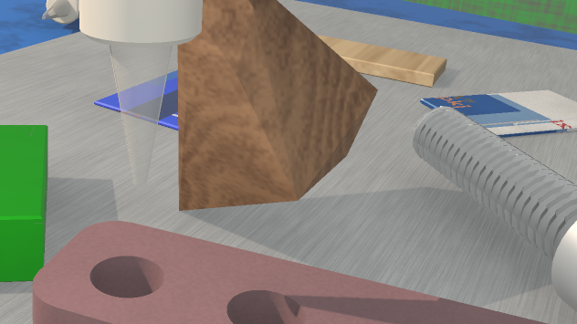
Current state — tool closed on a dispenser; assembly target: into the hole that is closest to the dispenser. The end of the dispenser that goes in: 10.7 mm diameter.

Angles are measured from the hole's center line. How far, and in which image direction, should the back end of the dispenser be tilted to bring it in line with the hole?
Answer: 2° to the right
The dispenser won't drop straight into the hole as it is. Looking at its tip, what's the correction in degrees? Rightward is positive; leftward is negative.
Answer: -2°
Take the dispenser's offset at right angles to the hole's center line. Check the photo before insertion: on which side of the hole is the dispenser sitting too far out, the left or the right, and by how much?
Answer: The right, 1.5 mm
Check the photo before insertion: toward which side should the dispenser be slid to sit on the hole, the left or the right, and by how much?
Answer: The left, 1.5 mm
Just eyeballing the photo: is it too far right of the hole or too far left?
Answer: It's too far right.
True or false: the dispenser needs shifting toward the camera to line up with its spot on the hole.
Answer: False
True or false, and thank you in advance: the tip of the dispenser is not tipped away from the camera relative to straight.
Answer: True
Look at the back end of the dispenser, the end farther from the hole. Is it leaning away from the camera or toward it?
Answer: Away
